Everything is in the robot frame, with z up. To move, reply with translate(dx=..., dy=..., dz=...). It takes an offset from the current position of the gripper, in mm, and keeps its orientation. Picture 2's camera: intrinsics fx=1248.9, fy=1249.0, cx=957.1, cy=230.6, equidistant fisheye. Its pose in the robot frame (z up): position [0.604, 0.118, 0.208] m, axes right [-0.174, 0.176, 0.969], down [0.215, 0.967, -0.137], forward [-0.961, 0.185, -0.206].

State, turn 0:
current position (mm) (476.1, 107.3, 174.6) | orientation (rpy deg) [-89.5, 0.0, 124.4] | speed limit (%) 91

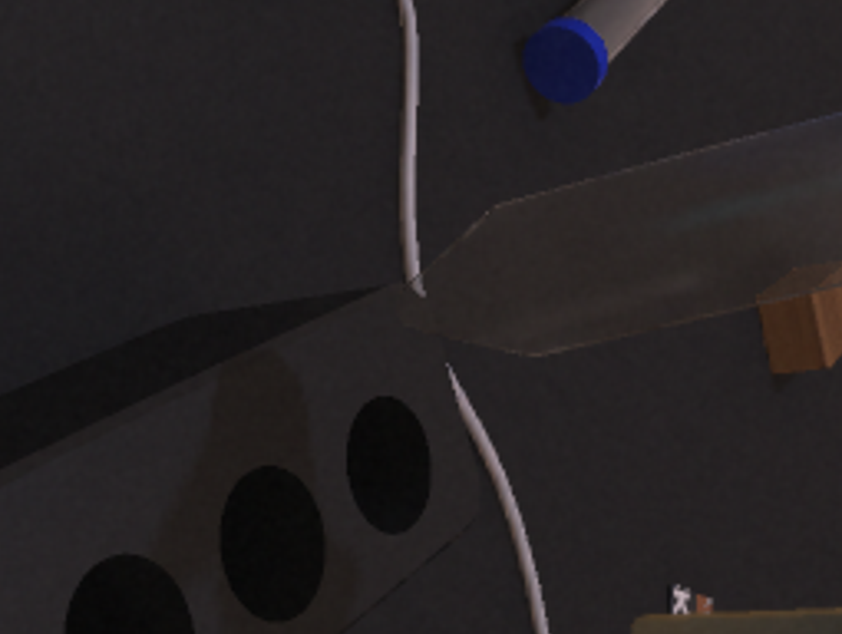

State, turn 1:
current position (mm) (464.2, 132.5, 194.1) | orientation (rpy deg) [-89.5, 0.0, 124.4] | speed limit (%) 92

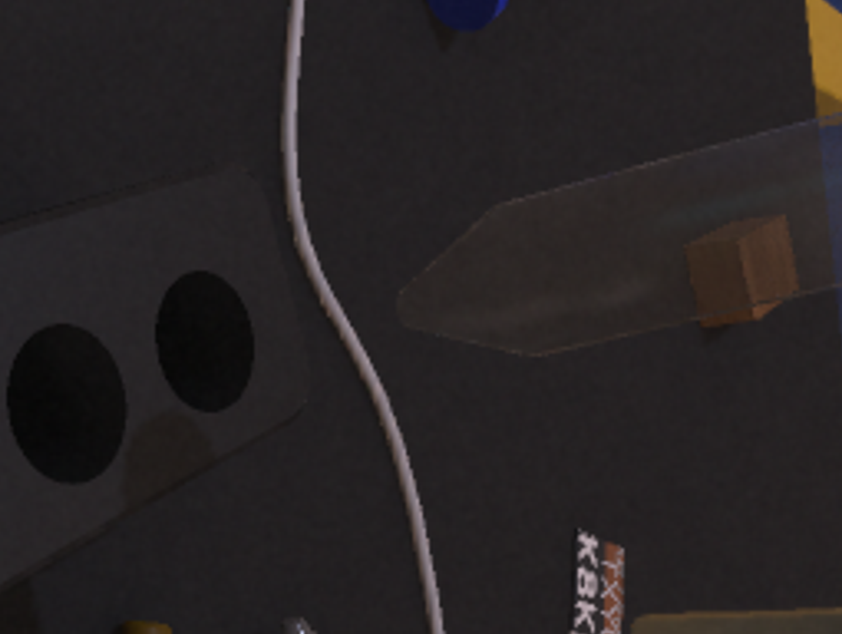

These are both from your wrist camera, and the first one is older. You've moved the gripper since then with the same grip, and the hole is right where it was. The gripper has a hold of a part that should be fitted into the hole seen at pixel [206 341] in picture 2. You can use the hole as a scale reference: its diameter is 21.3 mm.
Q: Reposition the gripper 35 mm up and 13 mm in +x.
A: translate(dx=13.0, dy=0.0, dz=35.0)
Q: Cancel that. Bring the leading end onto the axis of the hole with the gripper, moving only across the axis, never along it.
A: translate(dx=-6.5, dy=1.9, dz=0.0)
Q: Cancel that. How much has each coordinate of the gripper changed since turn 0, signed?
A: (-11.9, 25.2, 19.5)
